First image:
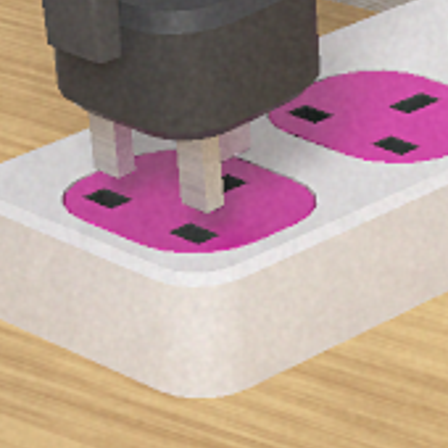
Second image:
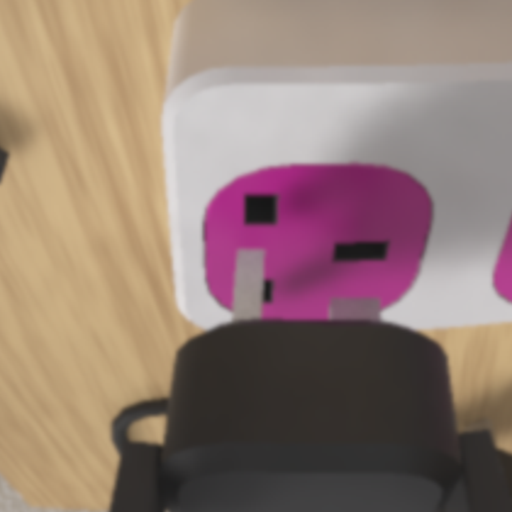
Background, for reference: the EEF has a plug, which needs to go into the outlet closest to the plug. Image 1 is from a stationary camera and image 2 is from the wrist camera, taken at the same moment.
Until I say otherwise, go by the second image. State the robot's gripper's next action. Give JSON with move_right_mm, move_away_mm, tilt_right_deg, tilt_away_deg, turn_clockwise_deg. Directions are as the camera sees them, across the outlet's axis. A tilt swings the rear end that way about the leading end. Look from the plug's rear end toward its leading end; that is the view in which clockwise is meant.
{"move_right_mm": 2.0, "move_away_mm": -3.9, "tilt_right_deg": 3, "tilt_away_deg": 0, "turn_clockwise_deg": 0}

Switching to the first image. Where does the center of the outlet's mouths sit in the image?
[189, 199]

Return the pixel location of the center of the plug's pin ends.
[197, 169]

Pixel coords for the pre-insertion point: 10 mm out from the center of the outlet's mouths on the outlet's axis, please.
[187, 147]

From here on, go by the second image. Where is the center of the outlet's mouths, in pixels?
[316, 252]

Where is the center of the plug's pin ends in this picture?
[308, 302]

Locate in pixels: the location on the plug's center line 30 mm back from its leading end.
[307, 464]

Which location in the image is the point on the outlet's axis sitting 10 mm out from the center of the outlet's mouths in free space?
[320, 300]

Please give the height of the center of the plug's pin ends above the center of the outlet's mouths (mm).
7 mm

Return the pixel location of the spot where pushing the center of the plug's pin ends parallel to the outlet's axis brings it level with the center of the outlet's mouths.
[305, 267]

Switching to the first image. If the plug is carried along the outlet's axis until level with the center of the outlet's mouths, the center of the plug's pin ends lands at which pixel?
[199, 208]
